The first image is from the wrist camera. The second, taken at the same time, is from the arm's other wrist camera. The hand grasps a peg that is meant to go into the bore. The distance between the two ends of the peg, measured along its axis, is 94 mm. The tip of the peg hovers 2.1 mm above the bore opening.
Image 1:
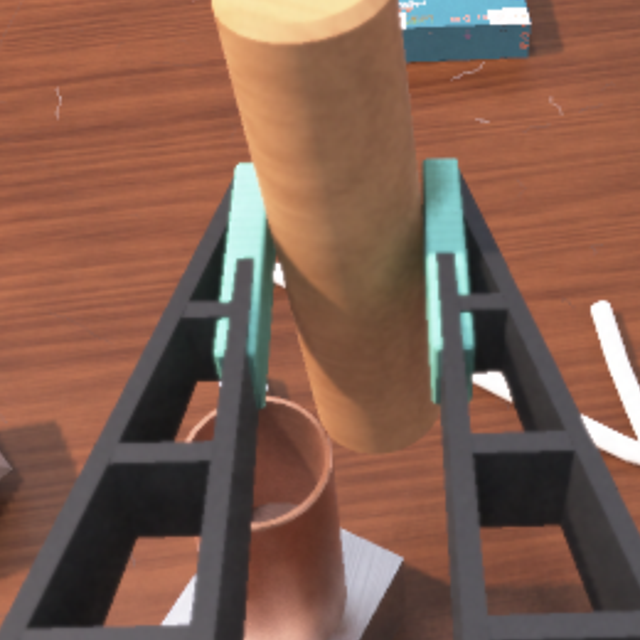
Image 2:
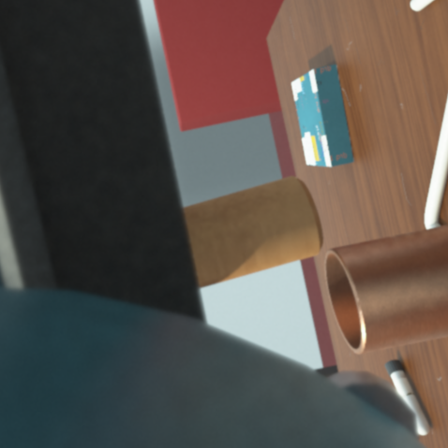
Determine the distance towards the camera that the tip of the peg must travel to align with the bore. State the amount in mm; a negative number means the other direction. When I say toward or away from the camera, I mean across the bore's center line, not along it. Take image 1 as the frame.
6.7
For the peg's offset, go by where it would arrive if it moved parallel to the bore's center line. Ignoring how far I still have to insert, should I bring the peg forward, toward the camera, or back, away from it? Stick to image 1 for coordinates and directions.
I should bring it forward.
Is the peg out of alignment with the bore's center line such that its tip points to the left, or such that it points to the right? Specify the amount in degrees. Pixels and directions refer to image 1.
Right, 4.5°
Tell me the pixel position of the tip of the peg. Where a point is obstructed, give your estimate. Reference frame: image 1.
(380, 404)
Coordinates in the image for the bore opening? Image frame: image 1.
(254, 459)
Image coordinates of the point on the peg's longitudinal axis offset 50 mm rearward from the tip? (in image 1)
(346, 220)
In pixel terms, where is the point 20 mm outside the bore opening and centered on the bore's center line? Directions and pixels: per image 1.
(241, 395)
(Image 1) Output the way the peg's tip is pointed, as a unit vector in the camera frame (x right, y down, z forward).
[0.09, 0.69, 0.72]
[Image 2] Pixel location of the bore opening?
(342, 300)
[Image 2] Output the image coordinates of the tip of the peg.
(309, 213)
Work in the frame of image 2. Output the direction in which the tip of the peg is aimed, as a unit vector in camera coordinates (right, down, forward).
[0.96, -0.28, -0.02]
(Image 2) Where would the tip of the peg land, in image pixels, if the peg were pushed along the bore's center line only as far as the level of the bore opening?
(316, 212)
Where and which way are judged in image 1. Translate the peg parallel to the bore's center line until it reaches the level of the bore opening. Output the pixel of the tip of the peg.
(380, 410)
